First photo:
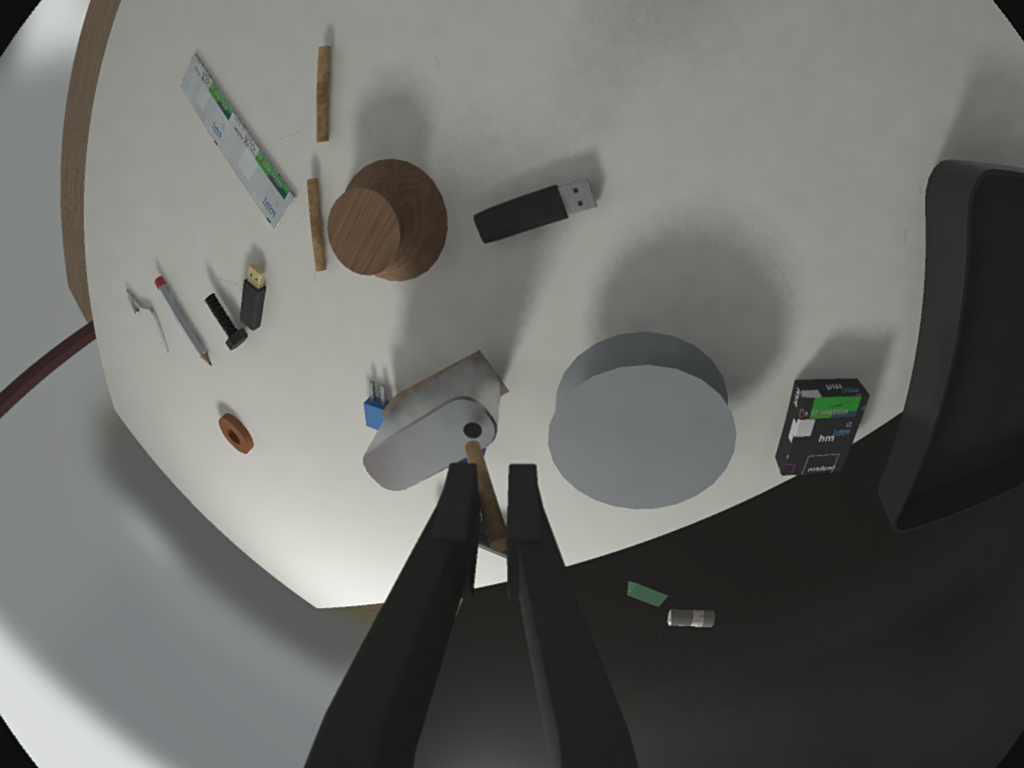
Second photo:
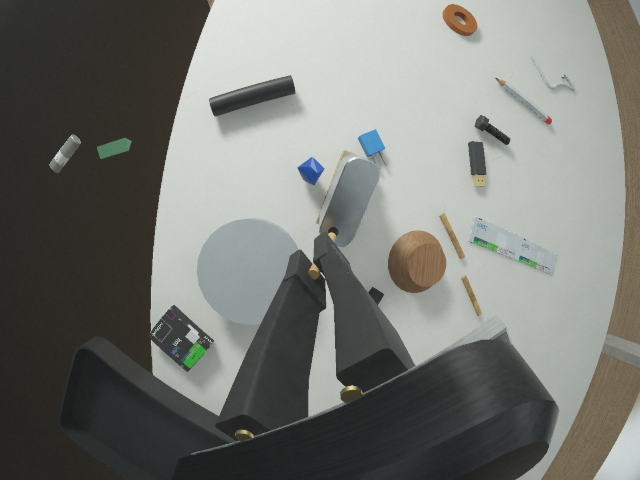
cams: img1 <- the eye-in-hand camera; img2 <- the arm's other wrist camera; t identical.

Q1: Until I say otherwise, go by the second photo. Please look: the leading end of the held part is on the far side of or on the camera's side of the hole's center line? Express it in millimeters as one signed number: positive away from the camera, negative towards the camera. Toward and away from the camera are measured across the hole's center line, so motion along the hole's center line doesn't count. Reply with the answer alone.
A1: -0.4
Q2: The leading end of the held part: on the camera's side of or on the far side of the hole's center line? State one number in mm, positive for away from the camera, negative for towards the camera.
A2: -0.4
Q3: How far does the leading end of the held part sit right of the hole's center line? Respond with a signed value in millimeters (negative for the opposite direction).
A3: -1.3
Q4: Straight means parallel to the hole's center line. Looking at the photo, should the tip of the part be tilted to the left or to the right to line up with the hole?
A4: To the left.
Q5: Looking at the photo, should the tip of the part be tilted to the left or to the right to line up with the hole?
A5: To the left.
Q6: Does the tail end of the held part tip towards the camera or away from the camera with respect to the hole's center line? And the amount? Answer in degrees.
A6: 5° away
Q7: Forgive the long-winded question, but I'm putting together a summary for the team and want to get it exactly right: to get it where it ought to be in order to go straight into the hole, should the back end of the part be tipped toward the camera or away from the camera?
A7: Toward
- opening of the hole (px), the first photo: [472, 430]
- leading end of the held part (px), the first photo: [472, 446]
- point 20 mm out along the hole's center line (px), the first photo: [467, 458]
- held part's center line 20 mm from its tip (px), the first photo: [481, 480]
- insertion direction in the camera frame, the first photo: [0.00, -0.42, 0.91]
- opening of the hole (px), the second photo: [333, 232]
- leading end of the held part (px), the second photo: [331, 236]
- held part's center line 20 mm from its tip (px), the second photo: [325, 249]
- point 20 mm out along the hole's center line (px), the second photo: [334, 241]
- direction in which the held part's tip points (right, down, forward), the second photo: [0.24, -0.43, 0.87]
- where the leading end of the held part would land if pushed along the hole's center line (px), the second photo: [331, 231]
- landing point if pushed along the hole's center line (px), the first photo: [475, 432]
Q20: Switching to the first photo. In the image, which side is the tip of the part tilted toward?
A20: Left
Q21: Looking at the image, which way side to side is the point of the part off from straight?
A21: Left
